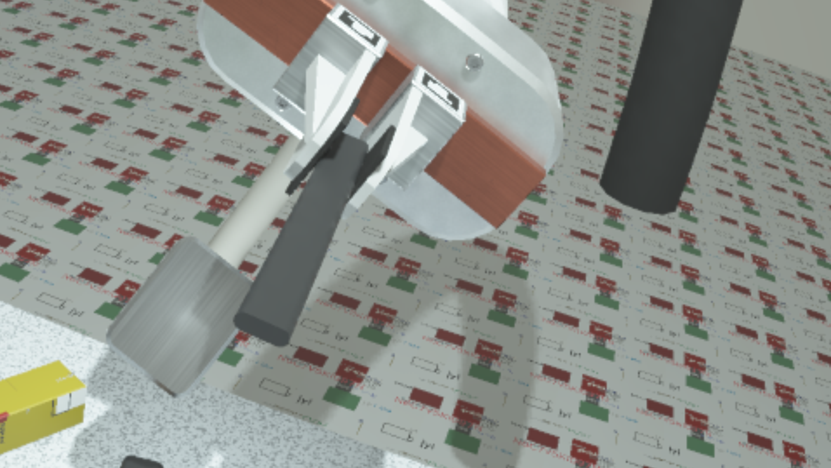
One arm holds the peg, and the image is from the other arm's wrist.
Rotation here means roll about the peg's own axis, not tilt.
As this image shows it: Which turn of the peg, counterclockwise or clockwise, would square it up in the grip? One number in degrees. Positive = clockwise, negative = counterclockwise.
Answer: 15

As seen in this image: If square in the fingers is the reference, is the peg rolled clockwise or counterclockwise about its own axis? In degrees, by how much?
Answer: Counterclockwise, 15°
